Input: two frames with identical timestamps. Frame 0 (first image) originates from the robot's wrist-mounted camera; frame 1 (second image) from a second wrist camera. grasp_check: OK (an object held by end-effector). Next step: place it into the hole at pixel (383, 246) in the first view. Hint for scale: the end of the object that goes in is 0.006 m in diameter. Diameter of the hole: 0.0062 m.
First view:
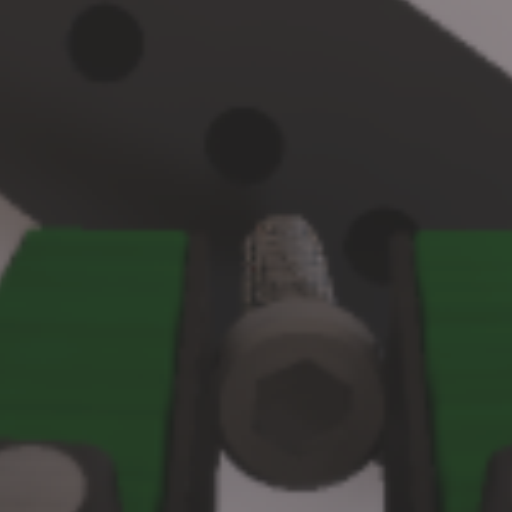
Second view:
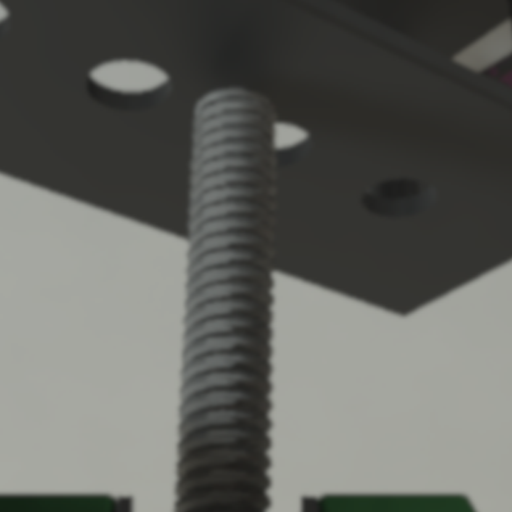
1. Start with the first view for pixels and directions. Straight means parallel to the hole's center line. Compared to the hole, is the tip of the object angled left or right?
Left.

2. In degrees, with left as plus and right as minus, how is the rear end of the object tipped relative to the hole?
-2°

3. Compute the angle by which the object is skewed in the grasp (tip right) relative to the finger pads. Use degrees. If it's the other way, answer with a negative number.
-2

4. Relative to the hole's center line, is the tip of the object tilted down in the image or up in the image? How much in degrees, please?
up, 1°

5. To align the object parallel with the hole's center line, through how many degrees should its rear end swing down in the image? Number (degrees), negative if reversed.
-1
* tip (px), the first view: [282, 250]
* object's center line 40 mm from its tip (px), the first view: [301, 403]
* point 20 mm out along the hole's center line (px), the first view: [401, 299]
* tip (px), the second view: [235, 110]
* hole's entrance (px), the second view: [128, 86]
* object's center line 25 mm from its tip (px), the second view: [224, 442]
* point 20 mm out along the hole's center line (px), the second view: [116, 338]
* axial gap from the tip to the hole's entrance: 2.1 mm
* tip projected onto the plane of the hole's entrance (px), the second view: [235, 87]
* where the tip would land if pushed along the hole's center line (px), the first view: [282, 246]

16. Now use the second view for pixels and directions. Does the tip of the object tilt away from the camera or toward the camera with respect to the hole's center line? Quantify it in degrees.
away, 1°
